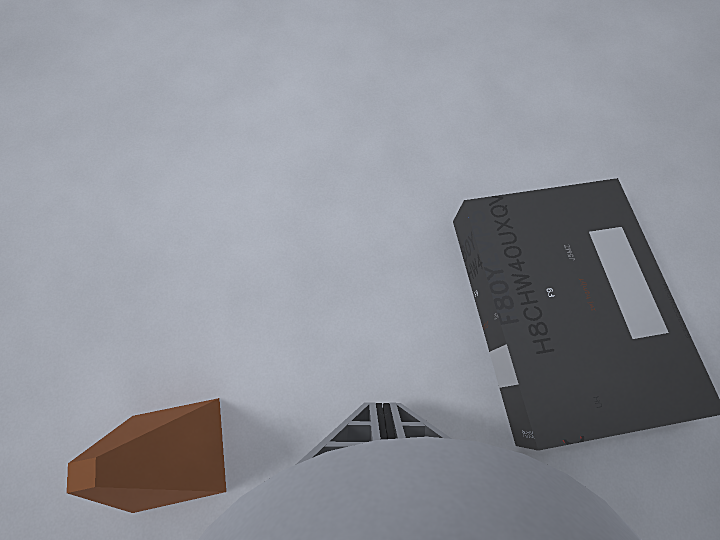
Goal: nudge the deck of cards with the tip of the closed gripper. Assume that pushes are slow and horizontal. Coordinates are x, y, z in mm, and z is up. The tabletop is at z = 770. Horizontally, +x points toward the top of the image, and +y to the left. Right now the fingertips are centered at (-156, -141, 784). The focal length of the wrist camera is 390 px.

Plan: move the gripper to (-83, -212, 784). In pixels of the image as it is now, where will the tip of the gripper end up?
(554, 227)

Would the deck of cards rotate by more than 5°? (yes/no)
yes
